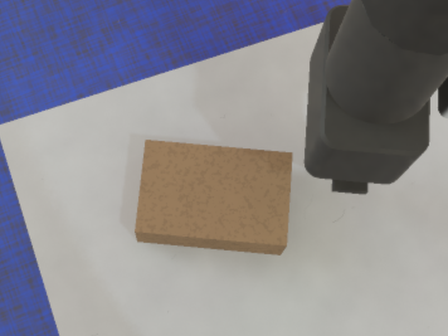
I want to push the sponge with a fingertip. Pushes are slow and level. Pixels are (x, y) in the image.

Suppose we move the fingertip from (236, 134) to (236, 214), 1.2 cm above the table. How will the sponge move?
It slides, and turns clockwise by about 30° (seen from above).
